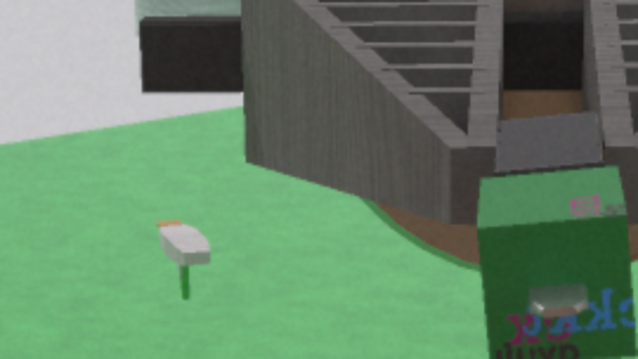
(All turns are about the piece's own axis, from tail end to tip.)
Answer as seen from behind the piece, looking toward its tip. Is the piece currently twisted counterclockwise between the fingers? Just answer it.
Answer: No
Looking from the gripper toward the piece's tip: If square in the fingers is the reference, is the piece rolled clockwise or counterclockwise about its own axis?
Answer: Clockwise
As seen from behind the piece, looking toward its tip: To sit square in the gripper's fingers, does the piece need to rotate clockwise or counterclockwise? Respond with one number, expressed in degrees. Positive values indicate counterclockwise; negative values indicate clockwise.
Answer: +5
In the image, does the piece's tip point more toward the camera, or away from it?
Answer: Toward
